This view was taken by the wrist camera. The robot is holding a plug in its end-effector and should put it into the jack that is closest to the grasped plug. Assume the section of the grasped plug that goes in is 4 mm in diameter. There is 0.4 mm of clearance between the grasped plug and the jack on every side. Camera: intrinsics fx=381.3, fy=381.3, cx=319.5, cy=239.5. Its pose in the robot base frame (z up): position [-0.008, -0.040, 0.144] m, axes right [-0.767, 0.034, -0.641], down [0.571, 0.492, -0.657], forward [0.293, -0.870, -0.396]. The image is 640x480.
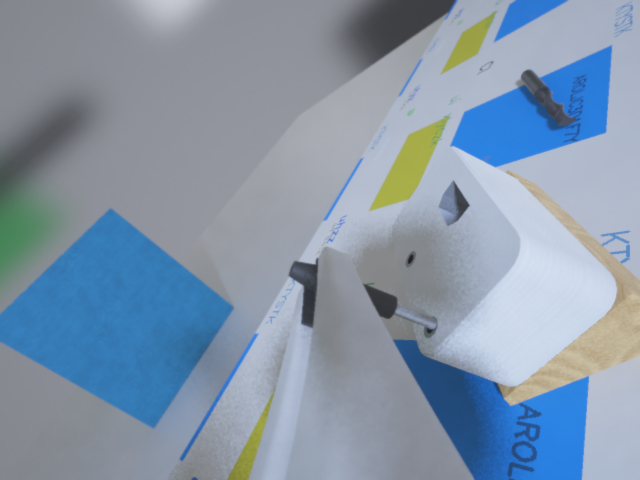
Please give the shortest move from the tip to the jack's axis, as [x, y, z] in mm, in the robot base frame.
[2.2, -1.1, -1.0]
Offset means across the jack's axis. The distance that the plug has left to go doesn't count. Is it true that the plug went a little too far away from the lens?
No
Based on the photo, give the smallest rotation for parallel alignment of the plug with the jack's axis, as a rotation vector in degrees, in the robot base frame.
[0, 0, 0]
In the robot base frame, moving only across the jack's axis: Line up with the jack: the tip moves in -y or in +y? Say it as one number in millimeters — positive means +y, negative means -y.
-1
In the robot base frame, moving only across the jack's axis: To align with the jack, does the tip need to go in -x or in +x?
+x
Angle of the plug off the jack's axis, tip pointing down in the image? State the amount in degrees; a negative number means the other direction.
0
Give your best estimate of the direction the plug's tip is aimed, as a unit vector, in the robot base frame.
[-0.42, 0.04, -0.91]
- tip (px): (434, 324)
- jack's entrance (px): (430, 327)
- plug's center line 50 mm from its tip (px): (307, 274)
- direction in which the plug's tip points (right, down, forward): [0.90, 0.38, 0.21]
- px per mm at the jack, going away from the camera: 1.5
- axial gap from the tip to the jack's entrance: 0 mm
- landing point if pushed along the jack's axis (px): (434, 324)
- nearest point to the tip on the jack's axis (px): (430, 327)
